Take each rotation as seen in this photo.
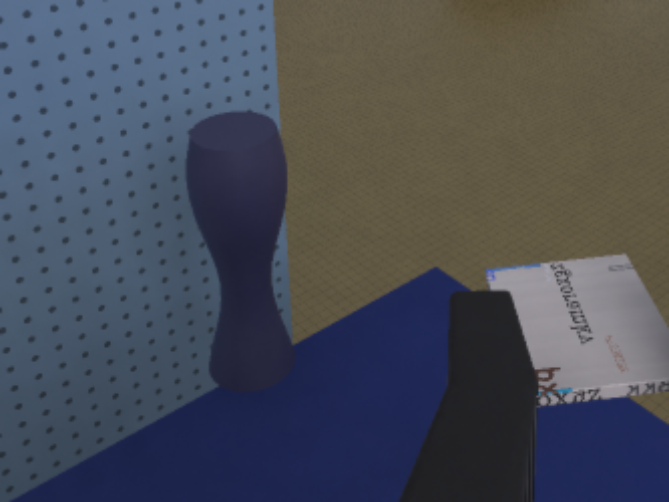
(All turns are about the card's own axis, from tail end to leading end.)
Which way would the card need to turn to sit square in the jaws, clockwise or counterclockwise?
clockwise
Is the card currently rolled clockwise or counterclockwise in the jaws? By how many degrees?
5° counterclockwise
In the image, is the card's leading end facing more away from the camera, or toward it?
away
